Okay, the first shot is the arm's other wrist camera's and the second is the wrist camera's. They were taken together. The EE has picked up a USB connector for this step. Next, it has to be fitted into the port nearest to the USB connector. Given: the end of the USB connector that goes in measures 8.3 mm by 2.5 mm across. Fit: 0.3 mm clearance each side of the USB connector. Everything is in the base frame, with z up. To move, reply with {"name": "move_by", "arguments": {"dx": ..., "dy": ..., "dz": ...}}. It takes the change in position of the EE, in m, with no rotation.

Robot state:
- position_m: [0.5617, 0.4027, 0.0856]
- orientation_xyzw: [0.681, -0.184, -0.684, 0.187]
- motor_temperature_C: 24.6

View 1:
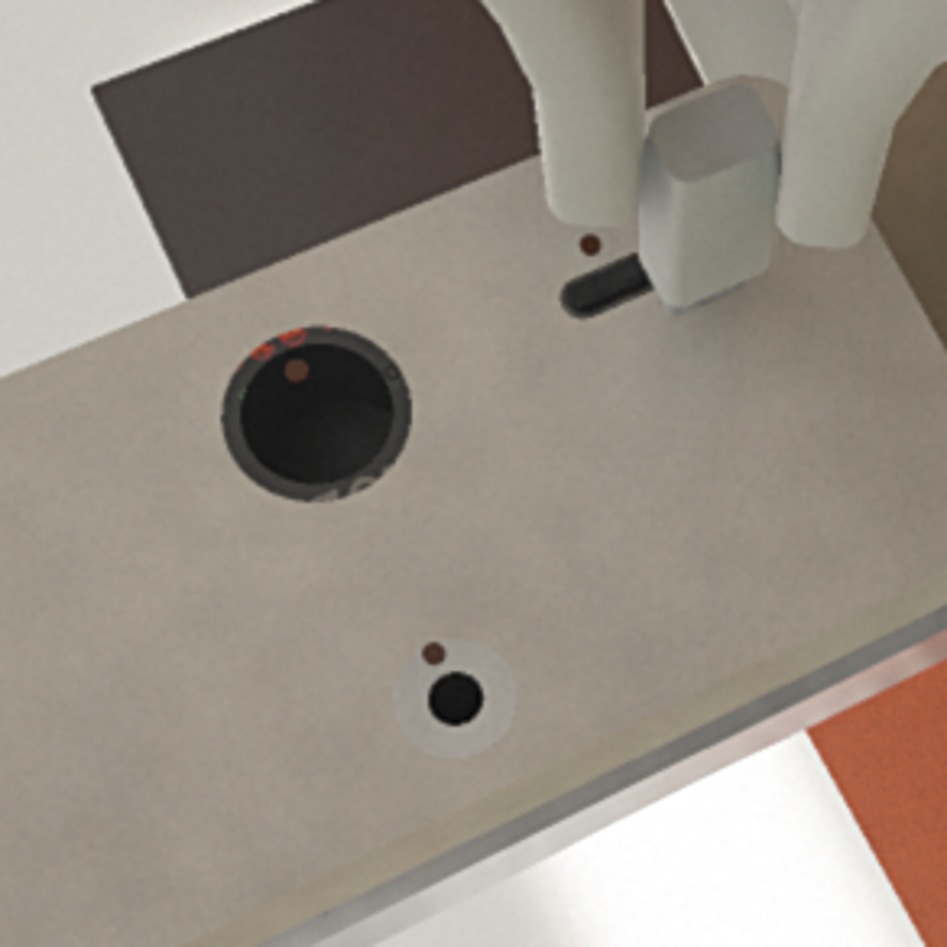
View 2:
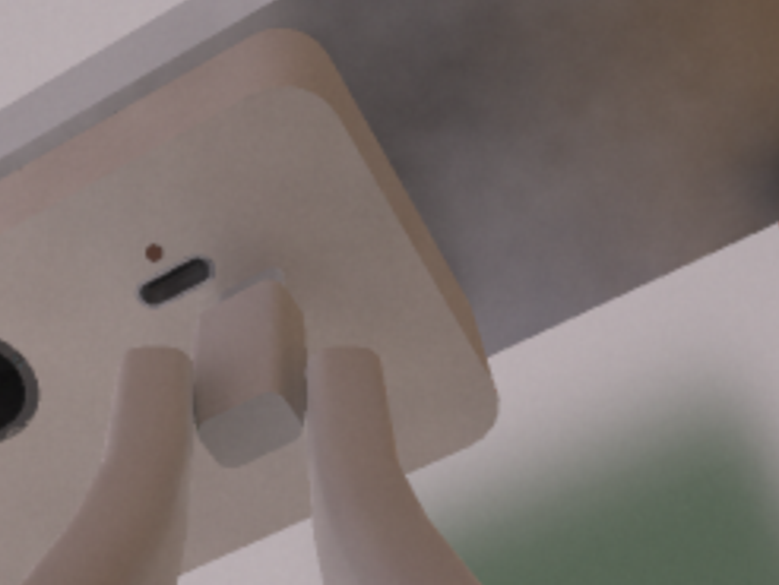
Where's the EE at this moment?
[0.5617, 0.4027, 0.0856]
